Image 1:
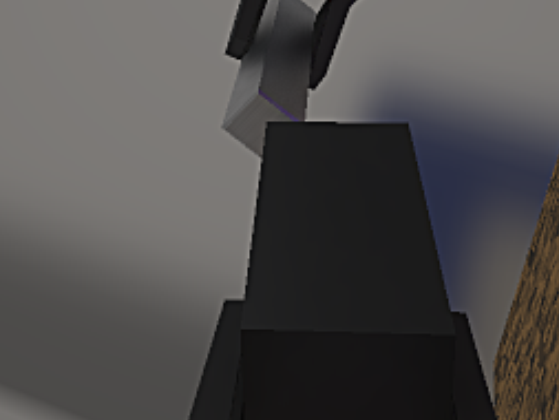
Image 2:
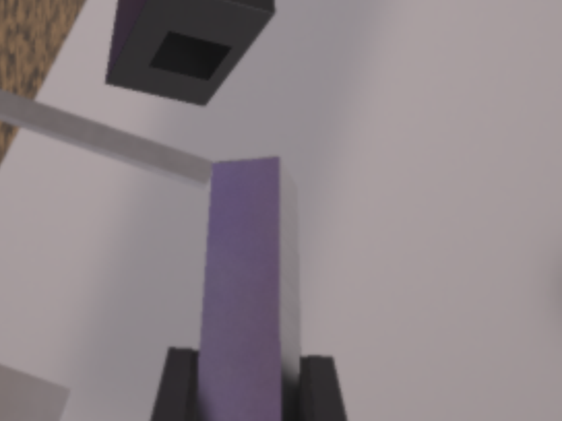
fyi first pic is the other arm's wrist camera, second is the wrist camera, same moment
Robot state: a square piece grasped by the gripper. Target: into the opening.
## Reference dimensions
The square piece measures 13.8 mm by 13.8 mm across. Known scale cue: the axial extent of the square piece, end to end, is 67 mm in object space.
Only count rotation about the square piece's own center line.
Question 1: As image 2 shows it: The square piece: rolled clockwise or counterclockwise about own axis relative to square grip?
Counterclockwise

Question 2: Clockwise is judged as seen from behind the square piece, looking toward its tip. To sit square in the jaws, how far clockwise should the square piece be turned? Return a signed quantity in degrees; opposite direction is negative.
17
